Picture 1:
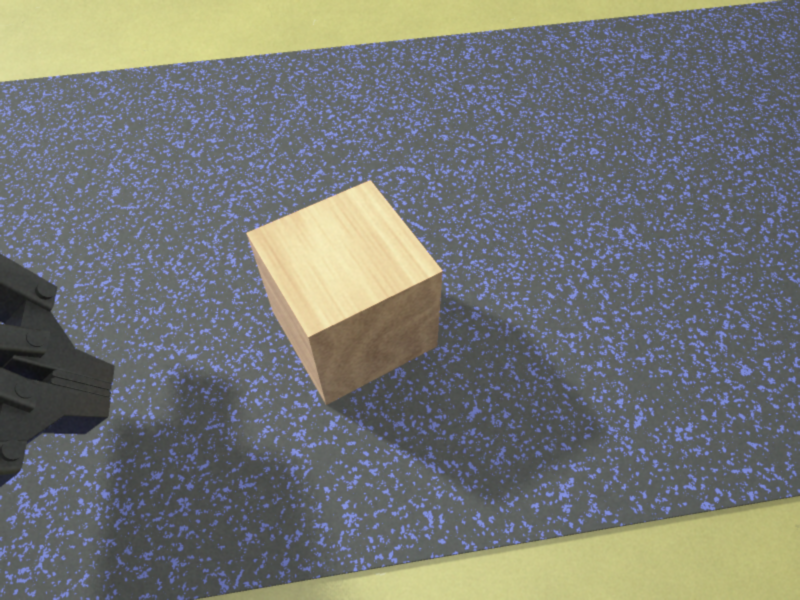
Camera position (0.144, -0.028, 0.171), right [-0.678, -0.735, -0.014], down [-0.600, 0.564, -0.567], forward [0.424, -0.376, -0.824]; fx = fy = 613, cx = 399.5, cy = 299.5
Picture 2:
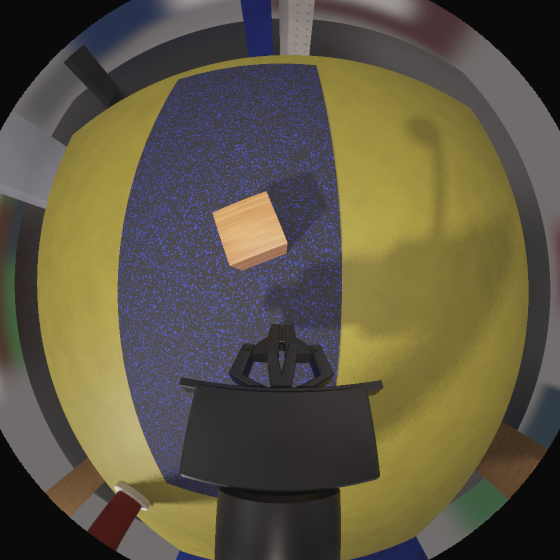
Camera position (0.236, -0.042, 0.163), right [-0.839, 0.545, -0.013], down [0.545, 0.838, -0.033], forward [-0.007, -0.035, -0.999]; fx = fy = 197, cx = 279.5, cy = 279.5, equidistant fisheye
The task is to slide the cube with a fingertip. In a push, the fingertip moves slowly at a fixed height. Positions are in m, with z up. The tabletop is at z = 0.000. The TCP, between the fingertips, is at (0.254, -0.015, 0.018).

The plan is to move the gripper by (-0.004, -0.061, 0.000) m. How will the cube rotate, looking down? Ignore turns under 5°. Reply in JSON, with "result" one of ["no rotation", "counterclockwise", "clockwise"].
{"result": "clockwise"}
